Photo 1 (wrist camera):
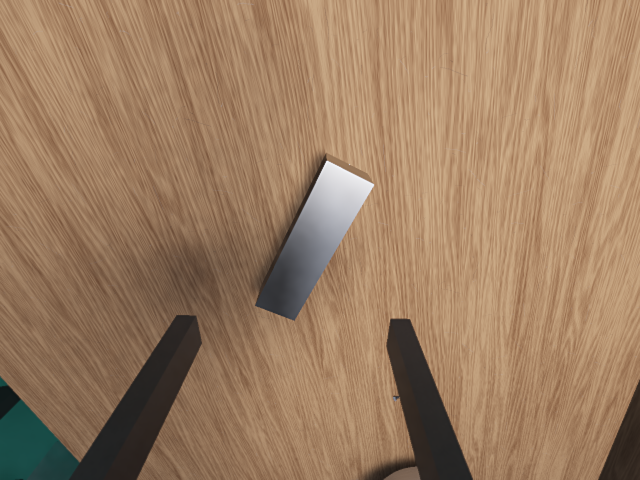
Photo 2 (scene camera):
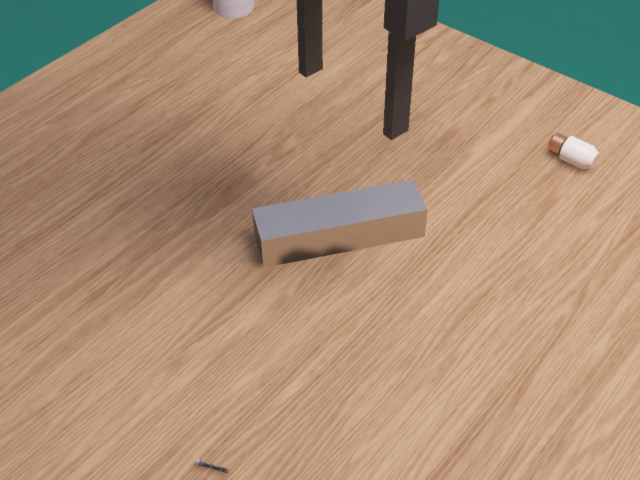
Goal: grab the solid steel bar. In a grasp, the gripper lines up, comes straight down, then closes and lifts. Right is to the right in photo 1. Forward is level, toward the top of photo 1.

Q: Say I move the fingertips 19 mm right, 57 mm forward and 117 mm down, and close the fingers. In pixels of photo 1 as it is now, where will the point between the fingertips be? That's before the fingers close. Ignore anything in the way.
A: (331, 147)

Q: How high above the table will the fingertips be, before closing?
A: 7 mm

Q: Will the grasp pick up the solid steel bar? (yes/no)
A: no

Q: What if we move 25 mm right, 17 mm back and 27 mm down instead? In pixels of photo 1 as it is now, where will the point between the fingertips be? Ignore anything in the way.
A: (347, 319)

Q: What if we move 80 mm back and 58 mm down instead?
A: (304, 359)
